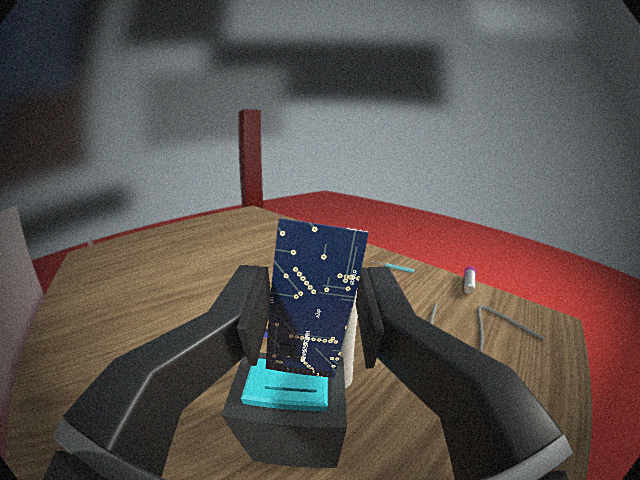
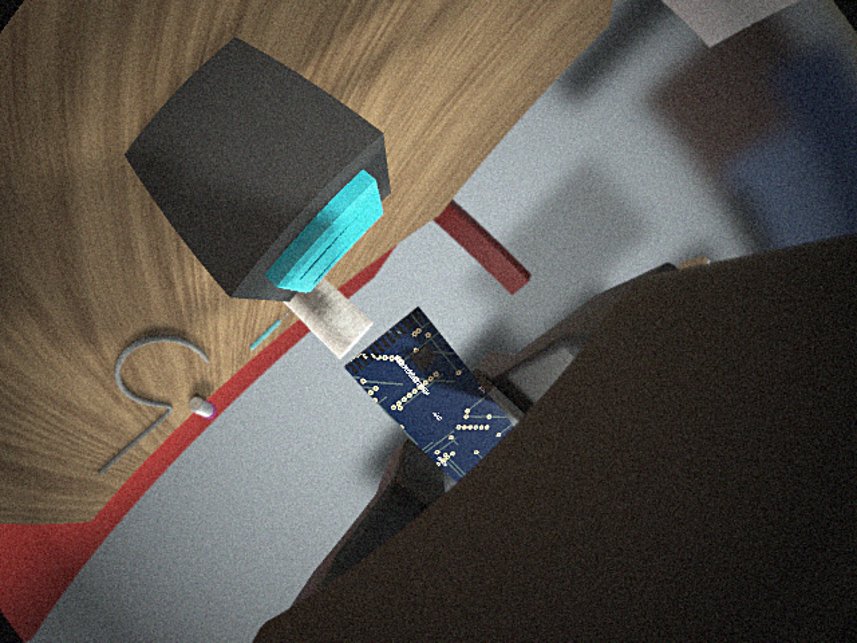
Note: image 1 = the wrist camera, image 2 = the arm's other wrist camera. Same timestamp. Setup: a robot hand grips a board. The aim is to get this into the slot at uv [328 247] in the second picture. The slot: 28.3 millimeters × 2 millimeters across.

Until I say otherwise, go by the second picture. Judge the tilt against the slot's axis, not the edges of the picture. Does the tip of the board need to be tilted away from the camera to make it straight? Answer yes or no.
yes
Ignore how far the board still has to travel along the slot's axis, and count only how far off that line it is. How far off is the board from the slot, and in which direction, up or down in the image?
9.0 mm down
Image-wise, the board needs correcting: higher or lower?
Higher
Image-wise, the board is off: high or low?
Low
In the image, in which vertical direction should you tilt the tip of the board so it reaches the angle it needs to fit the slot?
Down
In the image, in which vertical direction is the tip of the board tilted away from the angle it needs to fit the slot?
Up
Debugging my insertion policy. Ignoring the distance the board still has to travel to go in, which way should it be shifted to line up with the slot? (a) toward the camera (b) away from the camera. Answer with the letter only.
b
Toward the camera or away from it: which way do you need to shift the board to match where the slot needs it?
Away
